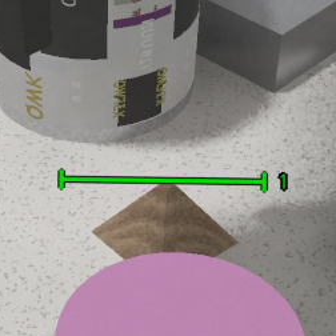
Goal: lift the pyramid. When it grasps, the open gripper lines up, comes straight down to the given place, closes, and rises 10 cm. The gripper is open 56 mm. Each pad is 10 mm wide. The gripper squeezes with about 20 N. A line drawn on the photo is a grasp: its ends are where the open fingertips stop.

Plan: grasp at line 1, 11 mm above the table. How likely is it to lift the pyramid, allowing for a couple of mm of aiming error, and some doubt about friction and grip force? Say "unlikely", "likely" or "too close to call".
unlikely
